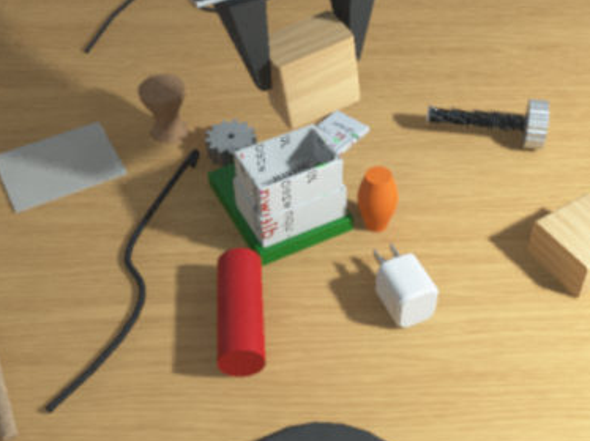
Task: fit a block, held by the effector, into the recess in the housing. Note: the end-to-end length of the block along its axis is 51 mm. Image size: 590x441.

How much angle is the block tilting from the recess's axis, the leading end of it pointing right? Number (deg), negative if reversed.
6.3
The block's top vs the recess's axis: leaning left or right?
left
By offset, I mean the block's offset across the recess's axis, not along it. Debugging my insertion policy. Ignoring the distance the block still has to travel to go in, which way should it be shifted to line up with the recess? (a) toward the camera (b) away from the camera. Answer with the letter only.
a
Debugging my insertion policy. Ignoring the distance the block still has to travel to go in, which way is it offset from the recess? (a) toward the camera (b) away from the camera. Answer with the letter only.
b
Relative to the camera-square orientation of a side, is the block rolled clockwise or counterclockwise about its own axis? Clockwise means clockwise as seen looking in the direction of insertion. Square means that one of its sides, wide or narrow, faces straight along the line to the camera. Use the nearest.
counterclockwise
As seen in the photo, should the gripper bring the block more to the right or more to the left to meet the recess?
It should bring it more to the left.
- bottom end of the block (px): [314, 100]
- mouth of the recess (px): [287, 155]
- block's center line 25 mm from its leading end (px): [309, 70]
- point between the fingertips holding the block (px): [308, 74]
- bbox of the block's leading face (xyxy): [268, 72, 361, 130]
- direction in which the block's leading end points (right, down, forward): [0.11, 0.63, 0.77]
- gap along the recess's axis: 37.4 mm
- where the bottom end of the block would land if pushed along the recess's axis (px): [315, 143]
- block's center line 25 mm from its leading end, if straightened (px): [314, 69]
